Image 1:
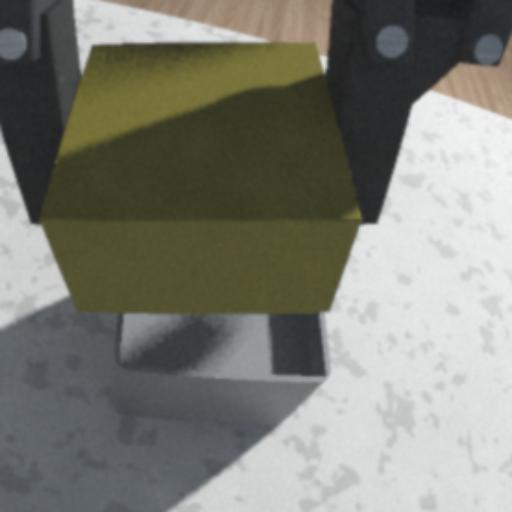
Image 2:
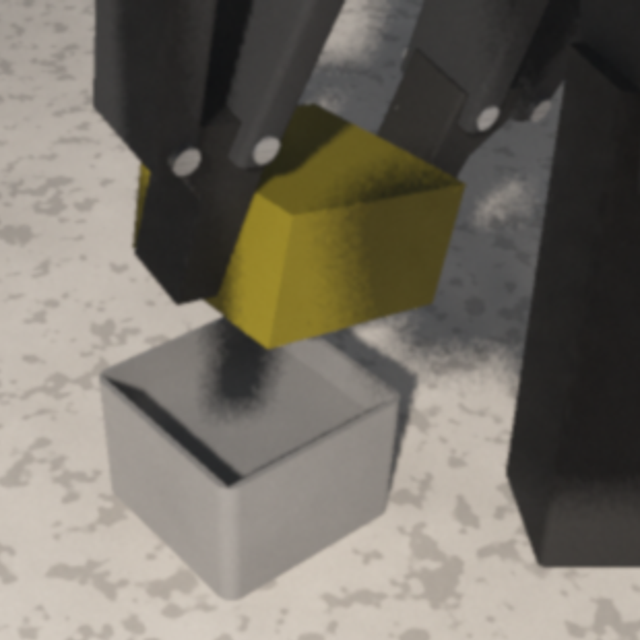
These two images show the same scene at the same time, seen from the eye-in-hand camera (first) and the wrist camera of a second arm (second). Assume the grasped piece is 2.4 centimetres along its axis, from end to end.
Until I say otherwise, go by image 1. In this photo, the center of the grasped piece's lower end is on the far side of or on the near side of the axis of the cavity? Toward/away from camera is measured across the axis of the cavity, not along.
near side

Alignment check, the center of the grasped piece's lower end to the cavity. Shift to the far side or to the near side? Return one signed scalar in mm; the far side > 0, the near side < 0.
2.3

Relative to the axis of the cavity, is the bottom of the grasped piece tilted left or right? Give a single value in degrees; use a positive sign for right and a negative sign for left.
10.3

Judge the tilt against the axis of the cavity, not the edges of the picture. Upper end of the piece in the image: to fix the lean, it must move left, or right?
right

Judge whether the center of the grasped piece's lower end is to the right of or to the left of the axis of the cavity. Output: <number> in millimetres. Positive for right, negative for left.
-8.2

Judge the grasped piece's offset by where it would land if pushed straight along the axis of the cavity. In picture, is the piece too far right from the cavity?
No
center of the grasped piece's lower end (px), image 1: [204, 215]
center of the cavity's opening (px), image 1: [225, 282]
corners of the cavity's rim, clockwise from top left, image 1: [137, 197], [306, 217], [326, 376], [119, 363]
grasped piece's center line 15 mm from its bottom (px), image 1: [202, 157]
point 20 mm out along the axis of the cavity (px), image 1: [246, 228]
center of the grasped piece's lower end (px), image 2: [282, 276]
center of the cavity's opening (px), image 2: [247, 386]
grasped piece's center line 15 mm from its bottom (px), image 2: [296, 202]
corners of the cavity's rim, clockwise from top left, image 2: [101, 375], [263, 302], [397, 397], [228, 487]
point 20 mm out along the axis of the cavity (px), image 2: [247, 302]
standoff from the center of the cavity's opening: 22.3 mm
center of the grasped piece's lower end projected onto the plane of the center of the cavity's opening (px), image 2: [280, 369]
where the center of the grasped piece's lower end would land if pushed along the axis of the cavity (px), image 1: [187, 279]
